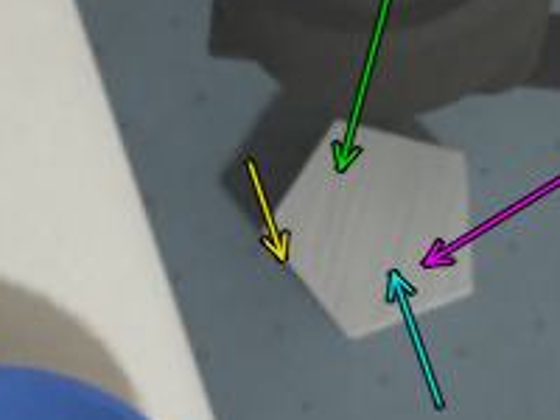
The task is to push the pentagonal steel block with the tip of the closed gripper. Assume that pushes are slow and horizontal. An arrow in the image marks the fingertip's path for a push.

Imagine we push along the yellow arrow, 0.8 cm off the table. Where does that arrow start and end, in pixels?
From (249, 162) to (282, 257)

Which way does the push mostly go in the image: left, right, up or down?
down

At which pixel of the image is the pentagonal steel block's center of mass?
(379, 230)

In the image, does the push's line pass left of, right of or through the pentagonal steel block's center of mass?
Left of it

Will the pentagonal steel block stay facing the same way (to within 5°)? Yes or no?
No
